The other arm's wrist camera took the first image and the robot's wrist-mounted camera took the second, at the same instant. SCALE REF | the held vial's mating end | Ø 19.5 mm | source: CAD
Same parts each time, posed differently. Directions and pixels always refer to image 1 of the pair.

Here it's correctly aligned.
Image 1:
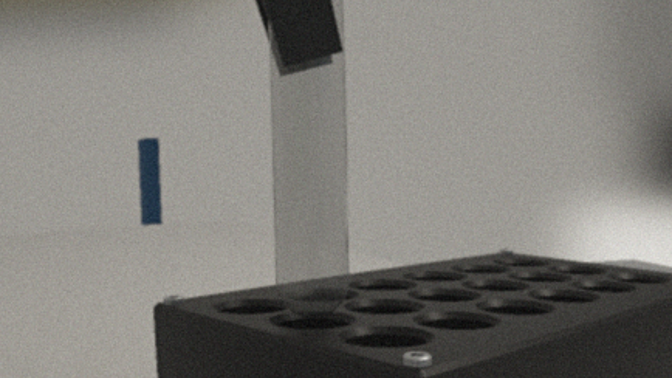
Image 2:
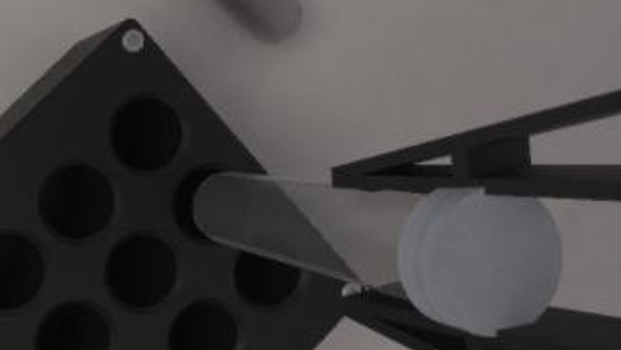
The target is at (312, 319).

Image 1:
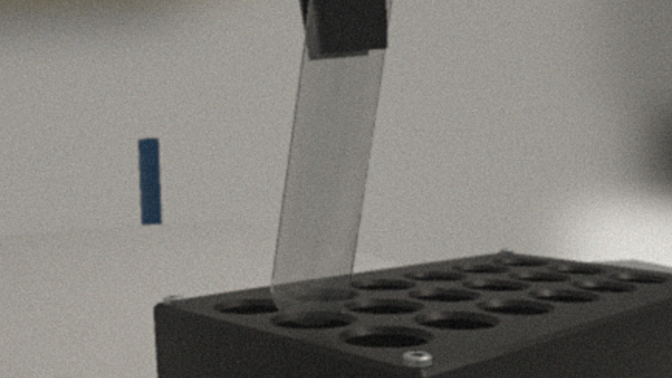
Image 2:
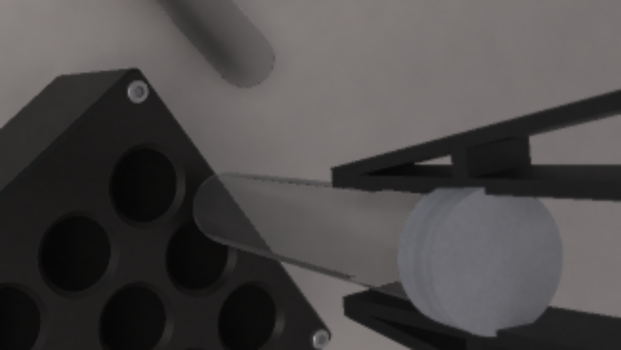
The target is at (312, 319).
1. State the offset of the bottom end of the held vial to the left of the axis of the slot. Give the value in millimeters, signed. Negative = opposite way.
2.1
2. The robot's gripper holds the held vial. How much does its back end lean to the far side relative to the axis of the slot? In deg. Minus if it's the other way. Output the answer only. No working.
-2.4
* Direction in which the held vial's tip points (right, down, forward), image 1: [-0.13, 0.95, 0.27]
